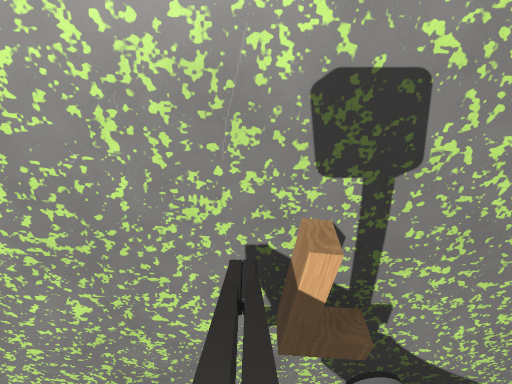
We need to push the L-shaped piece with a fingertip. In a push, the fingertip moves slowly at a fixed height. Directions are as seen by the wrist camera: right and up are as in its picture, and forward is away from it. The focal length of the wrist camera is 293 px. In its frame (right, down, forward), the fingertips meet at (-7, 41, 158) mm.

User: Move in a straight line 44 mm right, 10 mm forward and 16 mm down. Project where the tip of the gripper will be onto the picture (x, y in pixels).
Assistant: (320, 289)

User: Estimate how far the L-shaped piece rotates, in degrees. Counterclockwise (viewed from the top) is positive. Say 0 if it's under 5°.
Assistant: -21

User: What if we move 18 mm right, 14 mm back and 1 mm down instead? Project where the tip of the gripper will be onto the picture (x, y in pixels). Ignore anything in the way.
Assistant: (279, 277)

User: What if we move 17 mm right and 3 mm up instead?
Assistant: (274, 261)
